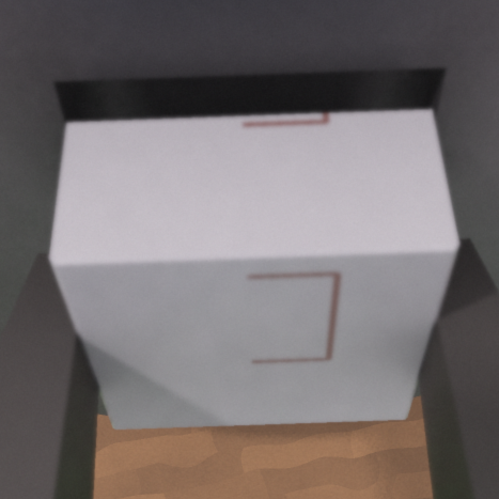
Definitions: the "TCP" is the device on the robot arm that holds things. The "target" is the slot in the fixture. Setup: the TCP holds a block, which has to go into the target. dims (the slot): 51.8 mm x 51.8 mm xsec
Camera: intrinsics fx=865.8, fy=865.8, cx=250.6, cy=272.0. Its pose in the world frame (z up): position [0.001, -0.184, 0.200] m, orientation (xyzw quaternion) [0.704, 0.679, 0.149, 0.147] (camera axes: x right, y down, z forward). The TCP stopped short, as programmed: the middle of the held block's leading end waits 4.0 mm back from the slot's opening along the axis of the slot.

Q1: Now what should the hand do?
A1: It's lined up and straight, so slide it straight in.
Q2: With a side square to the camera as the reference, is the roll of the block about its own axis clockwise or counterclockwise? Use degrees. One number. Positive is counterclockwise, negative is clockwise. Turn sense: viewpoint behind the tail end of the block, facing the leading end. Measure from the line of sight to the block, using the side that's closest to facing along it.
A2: 0
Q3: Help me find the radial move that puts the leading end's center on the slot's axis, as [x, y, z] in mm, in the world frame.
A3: [-1.0, 0.3, 0.6]
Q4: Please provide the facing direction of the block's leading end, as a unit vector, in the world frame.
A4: [-0.52, 0.00, -0.85]
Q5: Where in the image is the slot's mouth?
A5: [253, 199]
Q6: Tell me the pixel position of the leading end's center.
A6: [253, 224]
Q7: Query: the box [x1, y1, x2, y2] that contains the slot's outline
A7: [53, 67, 446, 294]
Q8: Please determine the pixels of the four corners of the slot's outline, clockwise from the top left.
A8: [53, 81], [446, 67], [399, 284], [113, 294]
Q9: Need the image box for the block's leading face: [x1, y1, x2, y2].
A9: [72, 109, 426, 309]
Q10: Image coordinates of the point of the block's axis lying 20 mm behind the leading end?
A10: [257, 336]
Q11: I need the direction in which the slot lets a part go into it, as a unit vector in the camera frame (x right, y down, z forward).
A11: [-0.03, -0.83, 0.56]
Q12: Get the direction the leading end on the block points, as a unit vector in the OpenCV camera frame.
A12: [-0.03, -0.83, 0.56]
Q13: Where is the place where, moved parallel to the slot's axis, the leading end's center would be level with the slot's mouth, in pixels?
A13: [252, 203]
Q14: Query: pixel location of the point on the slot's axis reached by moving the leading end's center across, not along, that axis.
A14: [254, 219]
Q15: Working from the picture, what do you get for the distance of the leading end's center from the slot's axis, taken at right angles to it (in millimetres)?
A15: 1.2 mm
